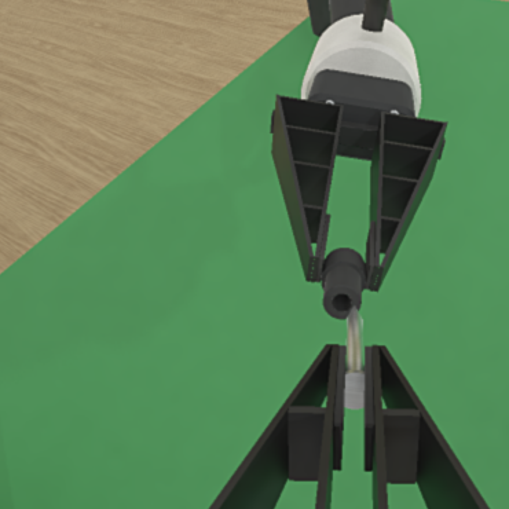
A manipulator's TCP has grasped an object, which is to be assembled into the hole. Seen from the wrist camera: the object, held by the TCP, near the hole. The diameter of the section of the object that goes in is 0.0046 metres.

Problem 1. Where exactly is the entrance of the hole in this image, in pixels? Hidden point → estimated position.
(342, 303)

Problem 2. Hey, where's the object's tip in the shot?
(354, 306)

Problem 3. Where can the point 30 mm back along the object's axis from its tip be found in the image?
(354, 374)

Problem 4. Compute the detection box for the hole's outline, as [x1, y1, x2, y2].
[332, 294, 351, 311]

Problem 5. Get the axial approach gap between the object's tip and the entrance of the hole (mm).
7.5 mm

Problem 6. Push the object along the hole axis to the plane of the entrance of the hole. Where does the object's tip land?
(354, 293)

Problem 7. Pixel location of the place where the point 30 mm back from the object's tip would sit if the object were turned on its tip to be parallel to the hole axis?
(353, 375)

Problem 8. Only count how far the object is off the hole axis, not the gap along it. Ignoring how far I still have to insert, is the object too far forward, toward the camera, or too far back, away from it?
It's too far forward.

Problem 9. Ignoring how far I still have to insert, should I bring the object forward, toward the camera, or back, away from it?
I should bring it back.

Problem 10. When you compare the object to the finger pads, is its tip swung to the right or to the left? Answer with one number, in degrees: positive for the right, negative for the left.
-1

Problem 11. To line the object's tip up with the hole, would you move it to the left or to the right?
Left

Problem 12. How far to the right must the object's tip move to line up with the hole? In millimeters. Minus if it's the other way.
-3.9

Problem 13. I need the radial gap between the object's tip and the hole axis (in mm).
5.3 mm
